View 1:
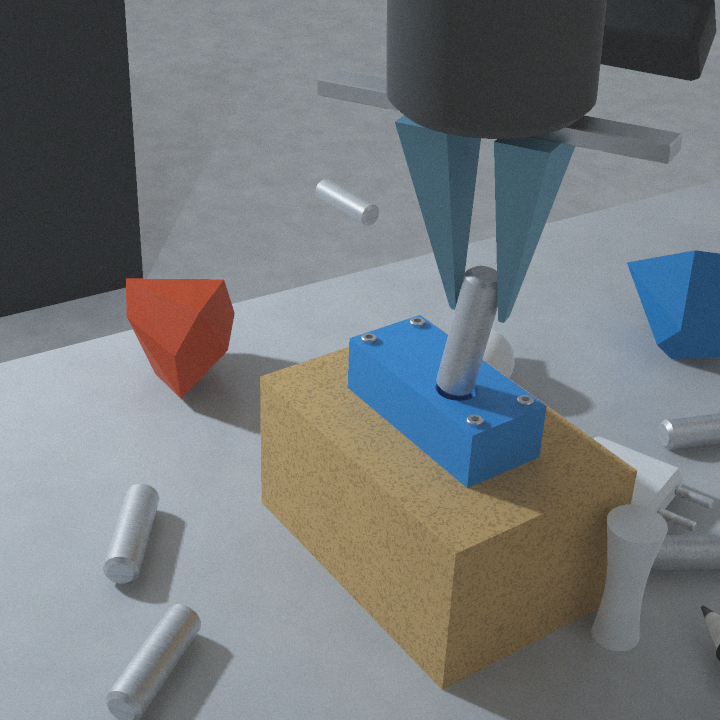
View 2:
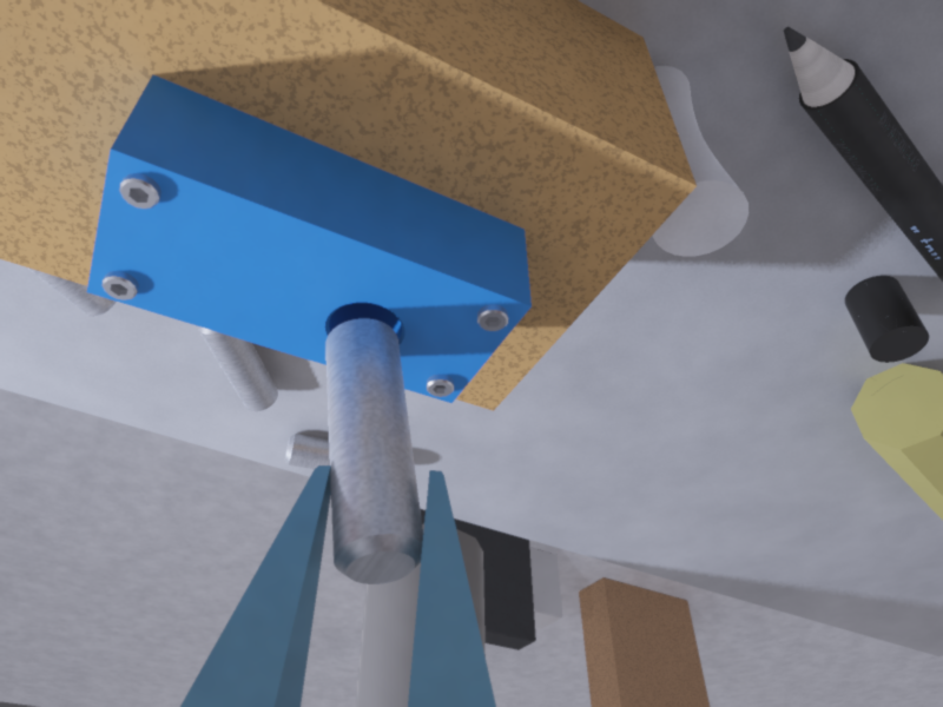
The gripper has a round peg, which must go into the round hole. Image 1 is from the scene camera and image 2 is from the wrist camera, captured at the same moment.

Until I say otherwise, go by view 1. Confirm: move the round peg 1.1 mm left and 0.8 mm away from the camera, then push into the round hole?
No. That move goes the wrong way. Swing the round peg's rear end 9° left, pivoting on its tip. Shift the round peg 1.1 mm right and 0.8 mm away from the camera. Then guide it straight in.
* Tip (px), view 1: [454, 387]
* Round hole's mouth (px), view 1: [456, 388]
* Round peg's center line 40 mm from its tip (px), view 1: [479, 296]
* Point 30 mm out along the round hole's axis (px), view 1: [463, 318]
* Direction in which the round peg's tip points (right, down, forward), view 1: [-0.18, 0.80, 0.57]
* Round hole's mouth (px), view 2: [365, 330]
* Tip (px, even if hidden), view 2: [361, 337]
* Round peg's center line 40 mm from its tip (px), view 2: [376, 514]
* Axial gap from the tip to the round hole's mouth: 1.0 mm
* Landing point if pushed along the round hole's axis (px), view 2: [362, 334]
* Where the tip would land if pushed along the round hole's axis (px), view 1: [453, 389]
